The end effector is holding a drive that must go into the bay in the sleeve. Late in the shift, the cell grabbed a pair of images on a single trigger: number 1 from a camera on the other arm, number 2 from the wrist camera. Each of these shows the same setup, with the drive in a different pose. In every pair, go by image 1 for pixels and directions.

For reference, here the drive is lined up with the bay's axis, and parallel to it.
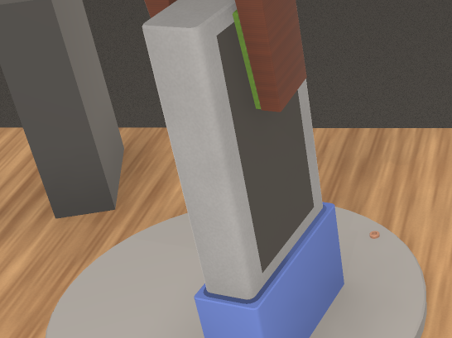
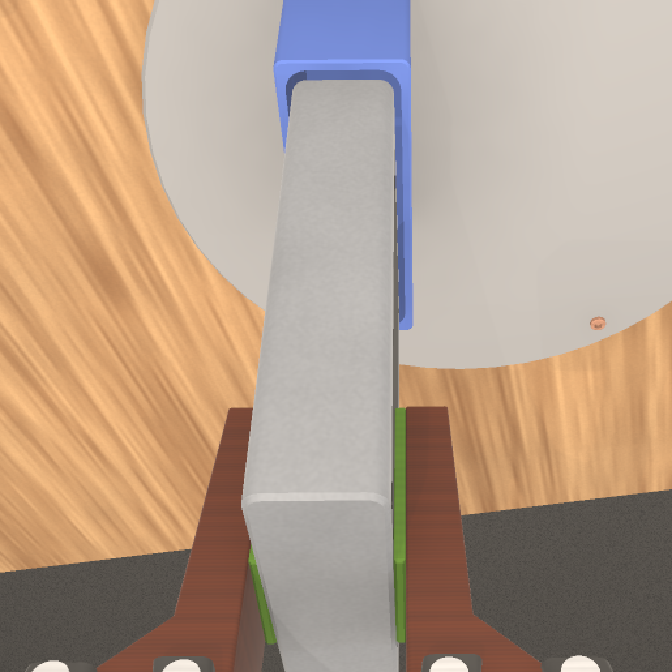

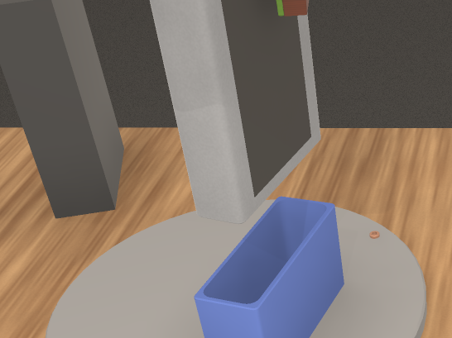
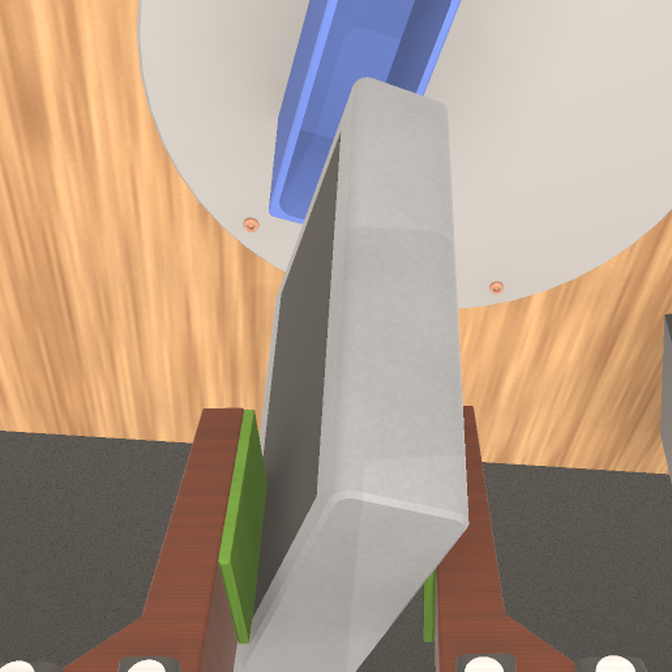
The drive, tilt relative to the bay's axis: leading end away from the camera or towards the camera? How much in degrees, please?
Away, 0.6 deg
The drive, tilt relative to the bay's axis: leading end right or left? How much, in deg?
Left, 0.9 deg
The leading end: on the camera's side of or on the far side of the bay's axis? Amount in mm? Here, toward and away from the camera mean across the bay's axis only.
Far side, 6.9 mm
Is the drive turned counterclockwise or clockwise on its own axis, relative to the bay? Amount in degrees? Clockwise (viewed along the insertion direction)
Clockwise, 1.6 deg
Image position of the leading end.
(262, 175)

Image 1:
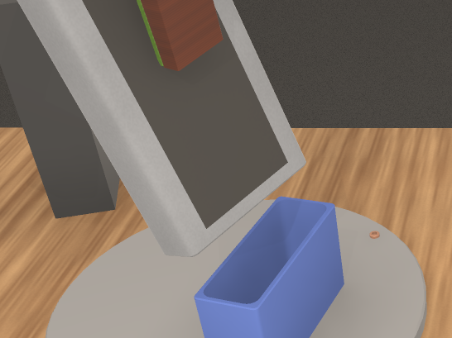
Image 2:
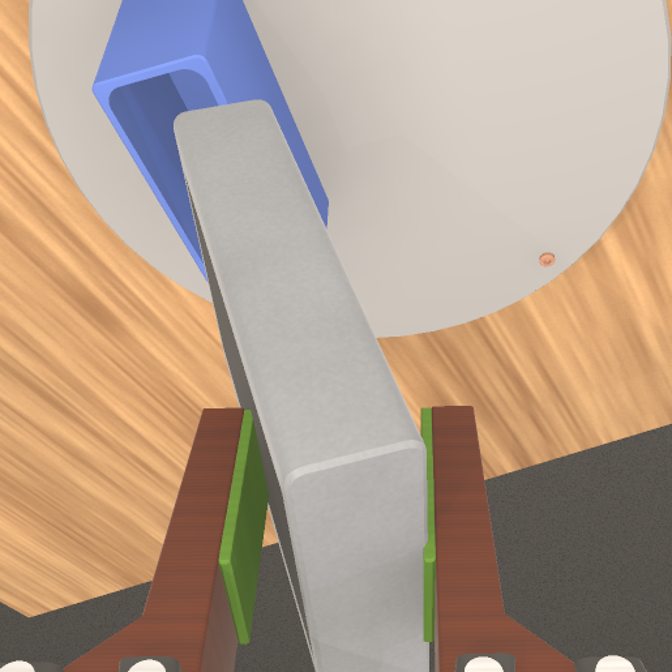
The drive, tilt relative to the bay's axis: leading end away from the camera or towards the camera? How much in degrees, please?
Towards, 10.3 deg
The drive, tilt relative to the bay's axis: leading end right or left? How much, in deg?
Right, 15.1 deg
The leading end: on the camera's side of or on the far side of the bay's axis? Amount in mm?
Far side, 3.5 mm
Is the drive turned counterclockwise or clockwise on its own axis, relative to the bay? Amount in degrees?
Clockwise, 15.4 deg
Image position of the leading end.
(238, 207)
